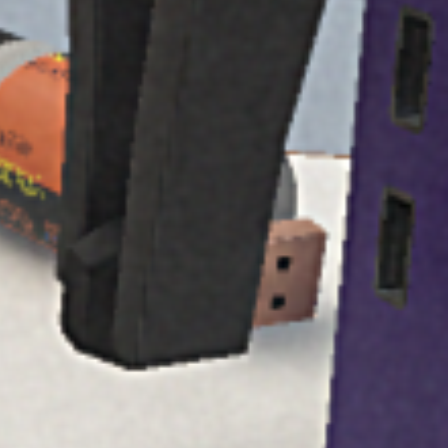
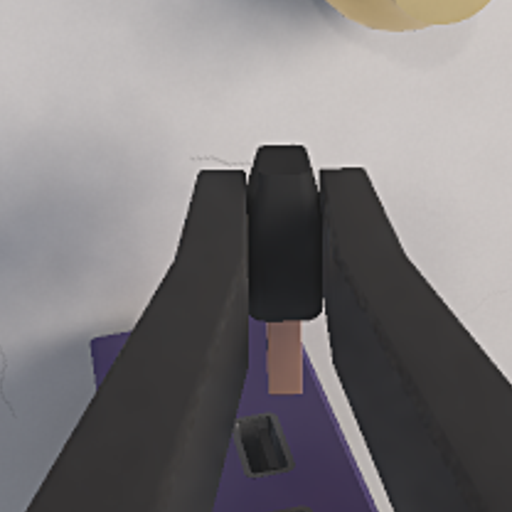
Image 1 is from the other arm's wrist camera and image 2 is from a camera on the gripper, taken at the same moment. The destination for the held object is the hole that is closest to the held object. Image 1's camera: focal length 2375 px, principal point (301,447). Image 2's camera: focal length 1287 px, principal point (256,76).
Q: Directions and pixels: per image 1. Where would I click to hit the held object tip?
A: (313,268)
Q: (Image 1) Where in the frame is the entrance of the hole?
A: (394,247)
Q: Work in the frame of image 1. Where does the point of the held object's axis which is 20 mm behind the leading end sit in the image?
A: (165,288)
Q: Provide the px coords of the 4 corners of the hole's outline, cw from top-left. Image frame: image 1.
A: (386,191), (411,203), (401,302), (377,289)
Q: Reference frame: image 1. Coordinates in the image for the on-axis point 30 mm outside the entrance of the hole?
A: (183,275)
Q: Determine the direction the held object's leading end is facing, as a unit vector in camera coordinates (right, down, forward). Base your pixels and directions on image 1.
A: [0.87, -0.15, 0.46]
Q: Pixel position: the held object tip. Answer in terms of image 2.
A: (283,373)
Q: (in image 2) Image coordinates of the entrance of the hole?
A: (261,444)
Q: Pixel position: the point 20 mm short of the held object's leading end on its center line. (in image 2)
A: (283,240)
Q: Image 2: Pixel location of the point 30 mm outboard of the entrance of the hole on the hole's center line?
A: (242,250)
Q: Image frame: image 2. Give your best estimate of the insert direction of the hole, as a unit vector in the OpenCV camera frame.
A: [0.09, 0.94, 0.32]
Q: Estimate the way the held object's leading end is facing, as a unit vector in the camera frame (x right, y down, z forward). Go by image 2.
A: [0.01, 0.96, 0.28]
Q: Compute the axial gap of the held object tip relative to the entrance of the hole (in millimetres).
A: 8.5
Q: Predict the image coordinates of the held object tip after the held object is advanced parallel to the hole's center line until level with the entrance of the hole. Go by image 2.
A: (288,425)
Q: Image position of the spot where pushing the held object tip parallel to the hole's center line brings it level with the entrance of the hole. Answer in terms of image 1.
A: (370,260)
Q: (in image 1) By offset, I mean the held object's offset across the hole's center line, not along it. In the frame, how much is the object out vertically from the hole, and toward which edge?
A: 1.2 mm, toward the bottom edge
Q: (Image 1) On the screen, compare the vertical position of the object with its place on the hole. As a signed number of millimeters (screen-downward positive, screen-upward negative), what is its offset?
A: +1.2 mm
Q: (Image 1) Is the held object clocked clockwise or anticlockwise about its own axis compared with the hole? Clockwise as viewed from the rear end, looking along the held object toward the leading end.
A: clockwise
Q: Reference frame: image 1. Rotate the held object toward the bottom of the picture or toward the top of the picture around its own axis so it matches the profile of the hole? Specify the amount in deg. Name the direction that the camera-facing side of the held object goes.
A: 10° up
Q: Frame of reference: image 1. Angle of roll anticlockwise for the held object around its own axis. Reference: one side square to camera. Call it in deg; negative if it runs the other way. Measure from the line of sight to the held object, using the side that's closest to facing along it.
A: -32
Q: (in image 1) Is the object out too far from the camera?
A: Yes
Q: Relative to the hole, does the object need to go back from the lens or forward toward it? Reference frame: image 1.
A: Forward toward the lens, 5.4 mm.
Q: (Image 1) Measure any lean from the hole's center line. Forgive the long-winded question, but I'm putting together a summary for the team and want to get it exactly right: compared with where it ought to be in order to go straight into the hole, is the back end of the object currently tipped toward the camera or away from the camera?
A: Away
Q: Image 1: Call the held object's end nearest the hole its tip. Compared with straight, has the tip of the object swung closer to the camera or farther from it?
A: closer
